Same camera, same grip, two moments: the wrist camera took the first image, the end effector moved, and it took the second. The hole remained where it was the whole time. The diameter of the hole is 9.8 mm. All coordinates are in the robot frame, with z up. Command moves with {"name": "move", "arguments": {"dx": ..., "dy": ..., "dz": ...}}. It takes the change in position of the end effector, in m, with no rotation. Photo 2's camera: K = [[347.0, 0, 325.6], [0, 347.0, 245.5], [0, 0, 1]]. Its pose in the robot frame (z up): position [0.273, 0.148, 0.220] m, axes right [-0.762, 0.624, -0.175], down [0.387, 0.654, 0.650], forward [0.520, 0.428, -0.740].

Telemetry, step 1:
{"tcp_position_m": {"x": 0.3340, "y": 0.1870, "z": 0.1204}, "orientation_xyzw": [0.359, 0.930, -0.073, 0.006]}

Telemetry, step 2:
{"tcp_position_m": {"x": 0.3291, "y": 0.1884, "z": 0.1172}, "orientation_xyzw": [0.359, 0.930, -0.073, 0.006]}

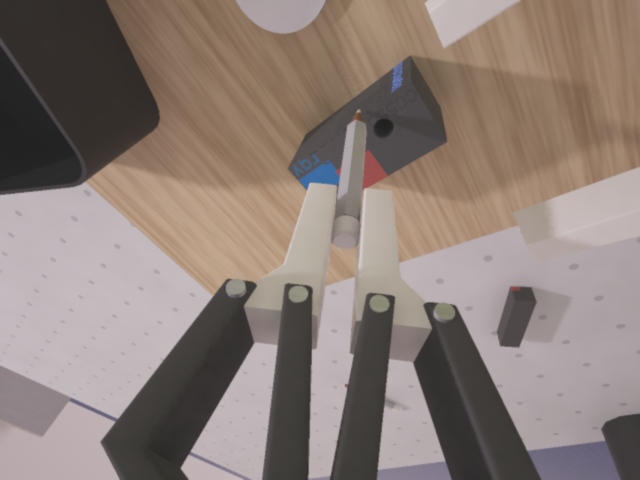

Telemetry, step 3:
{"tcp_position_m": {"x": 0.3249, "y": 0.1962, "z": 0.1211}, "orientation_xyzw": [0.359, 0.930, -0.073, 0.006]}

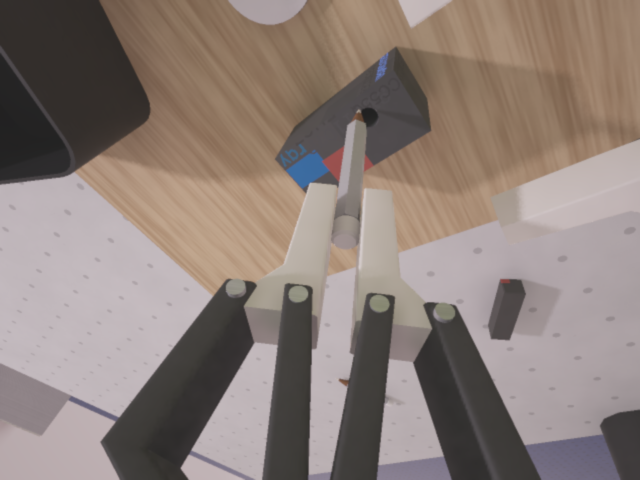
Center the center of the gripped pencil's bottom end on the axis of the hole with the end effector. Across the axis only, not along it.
{"name": "move", "arguments": {"dx": -0.0004, "dy": 0.0065, "dz": 0.0000}}

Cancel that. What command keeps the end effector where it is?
{"name": "move", "arguments": {"dx": 0.0000, "dy": 0.0000, "dz": 0.0000}}

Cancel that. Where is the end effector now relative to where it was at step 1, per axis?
{"x": -0.0091, "y": 0.0092, "z": 0.0007}
